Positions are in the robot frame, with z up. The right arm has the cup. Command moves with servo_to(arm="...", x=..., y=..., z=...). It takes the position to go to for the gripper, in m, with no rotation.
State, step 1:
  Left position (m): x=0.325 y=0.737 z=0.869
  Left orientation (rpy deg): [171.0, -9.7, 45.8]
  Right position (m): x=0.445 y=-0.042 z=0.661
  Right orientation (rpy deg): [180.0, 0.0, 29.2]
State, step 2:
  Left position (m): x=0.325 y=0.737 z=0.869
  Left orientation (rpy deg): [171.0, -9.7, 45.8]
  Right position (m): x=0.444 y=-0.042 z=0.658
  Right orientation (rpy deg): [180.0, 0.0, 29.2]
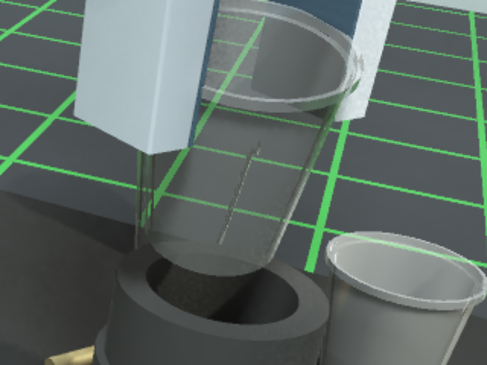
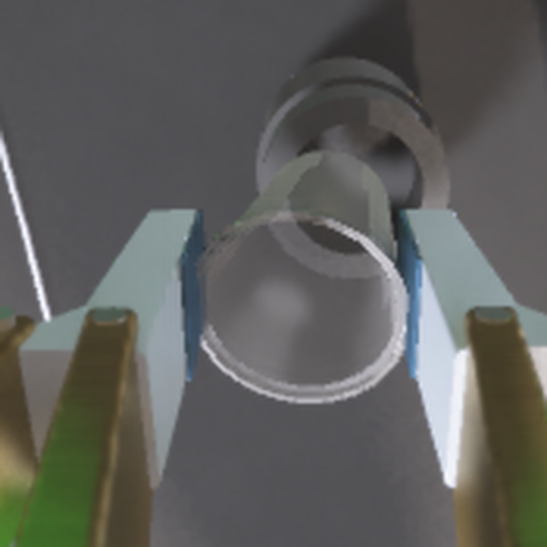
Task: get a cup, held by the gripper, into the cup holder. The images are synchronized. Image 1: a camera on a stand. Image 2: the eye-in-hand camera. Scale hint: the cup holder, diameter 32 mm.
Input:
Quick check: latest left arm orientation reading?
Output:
[171.0, -9.7, 45.8]
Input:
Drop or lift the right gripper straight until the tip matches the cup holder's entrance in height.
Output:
servo_to(arm="right", x=0.444, y=-0.042, z=0.645)
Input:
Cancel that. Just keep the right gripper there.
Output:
servo_to(arm="right", x=0.444, y=-0.042, z=0.658)
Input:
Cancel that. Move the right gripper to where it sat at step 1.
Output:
servo_to(arm="right", x=0.445, y=-0.042, z=0.661)
